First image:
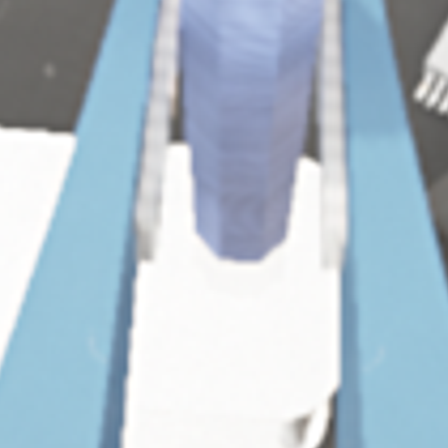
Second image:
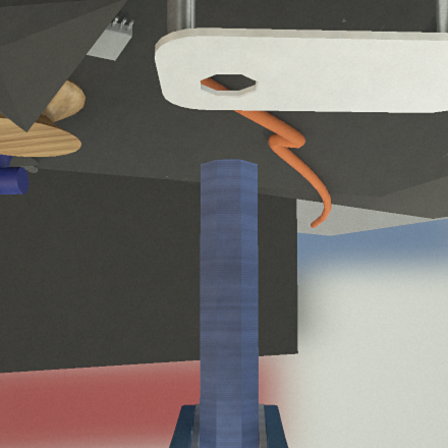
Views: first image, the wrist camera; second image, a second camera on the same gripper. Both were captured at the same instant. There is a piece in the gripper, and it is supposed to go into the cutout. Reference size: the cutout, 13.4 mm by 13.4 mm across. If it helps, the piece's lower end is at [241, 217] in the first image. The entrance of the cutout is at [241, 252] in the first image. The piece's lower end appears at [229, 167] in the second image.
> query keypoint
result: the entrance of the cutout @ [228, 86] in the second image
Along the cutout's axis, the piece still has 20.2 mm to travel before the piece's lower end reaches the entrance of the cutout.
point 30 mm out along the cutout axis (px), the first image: [245, 177]
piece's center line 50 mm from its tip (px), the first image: [248, 59]
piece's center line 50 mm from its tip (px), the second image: [229, 382]
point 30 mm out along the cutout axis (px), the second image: [228, 210]
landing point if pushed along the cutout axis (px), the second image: [229, 83]
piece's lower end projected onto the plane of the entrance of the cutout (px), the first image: [240, 264]

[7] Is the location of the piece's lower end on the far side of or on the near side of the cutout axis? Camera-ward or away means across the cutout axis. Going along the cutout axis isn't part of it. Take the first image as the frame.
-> near side

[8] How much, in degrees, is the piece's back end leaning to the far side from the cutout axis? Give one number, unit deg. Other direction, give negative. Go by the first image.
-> -1.3

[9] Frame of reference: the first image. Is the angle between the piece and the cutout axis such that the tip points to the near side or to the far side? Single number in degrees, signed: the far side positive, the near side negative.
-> 1.3

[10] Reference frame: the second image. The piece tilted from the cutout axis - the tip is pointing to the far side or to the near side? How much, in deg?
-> far side, 1.3°

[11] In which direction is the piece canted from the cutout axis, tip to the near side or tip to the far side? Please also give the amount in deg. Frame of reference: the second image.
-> far side, 1.3°
